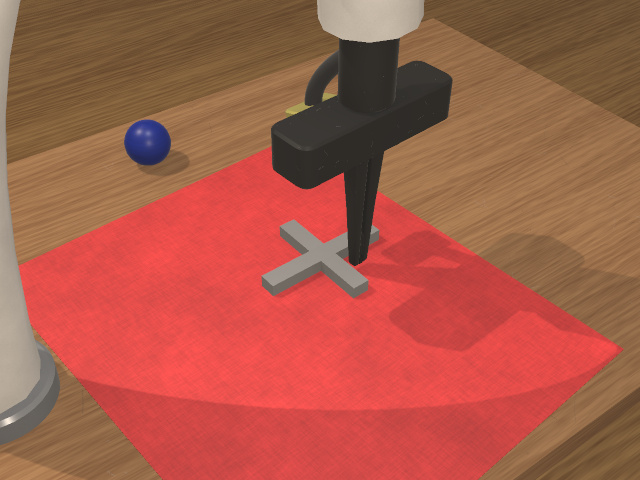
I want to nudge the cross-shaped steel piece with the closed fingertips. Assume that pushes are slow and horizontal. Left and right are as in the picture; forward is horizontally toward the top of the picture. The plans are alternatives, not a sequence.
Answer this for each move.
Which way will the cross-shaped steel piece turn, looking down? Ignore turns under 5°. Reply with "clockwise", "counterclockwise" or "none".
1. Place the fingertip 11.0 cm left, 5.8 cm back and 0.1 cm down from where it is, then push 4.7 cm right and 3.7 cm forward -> none
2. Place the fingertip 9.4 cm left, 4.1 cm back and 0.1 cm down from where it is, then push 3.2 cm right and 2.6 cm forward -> none
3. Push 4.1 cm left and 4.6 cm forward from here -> counterclockwise
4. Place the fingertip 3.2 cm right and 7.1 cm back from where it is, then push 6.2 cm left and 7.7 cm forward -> none
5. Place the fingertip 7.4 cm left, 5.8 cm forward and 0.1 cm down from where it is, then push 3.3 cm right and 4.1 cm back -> none
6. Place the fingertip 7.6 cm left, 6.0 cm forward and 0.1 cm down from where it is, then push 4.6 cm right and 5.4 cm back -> none
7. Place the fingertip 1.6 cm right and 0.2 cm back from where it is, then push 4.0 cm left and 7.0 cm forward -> counterclockwise
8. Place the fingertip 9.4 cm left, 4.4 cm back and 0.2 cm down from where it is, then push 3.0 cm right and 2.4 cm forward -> none
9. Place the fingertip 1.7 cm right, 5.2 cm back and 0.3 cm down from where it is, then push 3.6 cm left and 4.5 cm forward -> none
